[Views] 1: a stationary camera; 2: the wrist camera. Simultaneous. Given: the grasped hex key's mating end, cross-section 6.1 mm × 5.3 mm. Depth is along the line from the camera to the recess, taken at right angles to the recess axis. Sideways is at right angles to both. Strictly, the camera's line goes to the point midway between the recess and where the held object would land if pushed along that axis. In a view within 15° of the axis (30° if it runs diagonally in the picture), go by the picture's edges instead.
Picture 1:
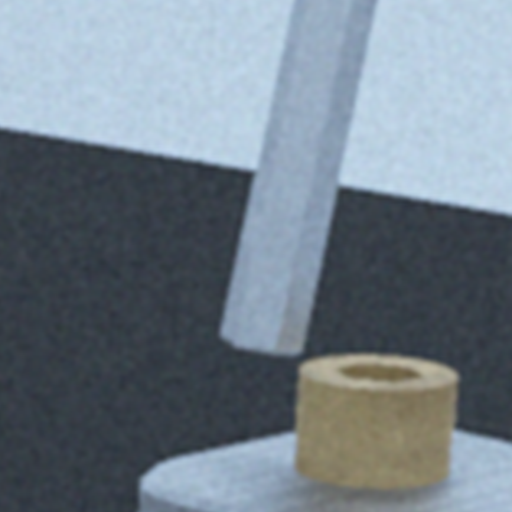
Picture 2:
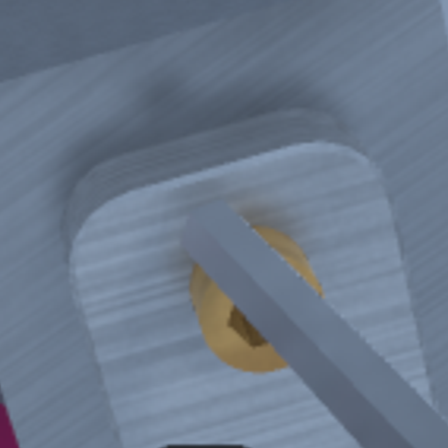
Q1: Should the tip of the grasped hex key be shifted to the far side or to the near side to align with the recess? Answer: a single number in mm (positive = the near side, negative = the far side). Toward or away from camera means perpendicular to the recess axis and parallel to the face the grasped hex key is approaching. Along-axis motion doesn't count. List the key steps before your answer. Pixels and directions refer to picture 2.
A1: Picture 2: tip at (211, 230), recess at (263, 314)
Picture 1: tip at (260, 347), recess at (379, 372)
Let g be the gap along the axis, d the offset away from picture 2's camera, and s the offset to the right in picture 2
s ≈ -1.5 mm
In picture 2 it looks -8.5 mm out along the axis: 0.4 g + 0.92 d + 0.01 s = -8.5
In picture 1 it looks 1.4 mm out along the axis: 0.98 g - 0.11 d + 0.18 s = 1.4
Solving: g = 0.6 mm, d = -9.5 mm
Final answer: -9.5
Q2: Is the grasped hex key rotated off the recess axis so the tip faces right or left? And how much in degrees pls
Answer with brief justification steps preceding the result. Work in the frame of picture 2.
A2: Tip at (211, 230)
30 mm back along its center line: (333, 359)
If it were straight, that would be at (265, 366)
The difference has a component of 66.4 px right
At about 13.47 px/mm, that's 66.4 / 13.47 = 4.9 mm
Its back end leans asin(4.9 / 30) = 9° that way, so its tip points left
Final answer: 9° left
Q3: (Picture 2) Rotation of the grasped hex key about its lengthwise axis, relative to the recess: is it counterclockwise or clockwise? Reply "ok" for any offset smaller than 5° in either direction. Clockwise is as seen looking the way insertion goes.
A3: ok
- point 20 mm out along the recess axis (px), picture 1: (398, 108)
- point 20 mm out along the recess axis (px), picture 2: (302, 406)
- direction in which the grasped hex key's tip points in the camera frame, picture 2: [-0.29, -0.37, 0.88]
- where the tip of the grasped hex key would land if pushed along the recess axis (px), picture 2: (210, 228)
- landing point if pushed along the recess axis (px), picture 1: (259, 355)
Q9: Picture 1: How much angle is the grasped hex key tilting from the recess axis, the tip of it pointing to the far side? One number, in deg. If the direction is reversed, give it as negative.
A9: -6
